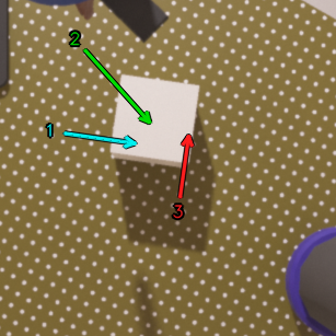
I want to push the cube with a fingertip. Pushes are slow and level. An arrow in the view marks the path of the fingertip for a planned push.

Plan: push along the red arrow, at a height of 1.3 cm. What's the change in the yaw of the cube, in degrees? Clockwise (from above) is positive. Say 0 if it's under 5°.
-32

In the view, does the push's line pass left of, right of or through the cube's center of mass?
Right of it

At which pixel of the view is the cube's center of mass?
[154, 123]

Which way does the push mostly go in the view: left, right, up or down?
up

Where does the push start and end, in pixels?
From [180, 196] to [188, 136]
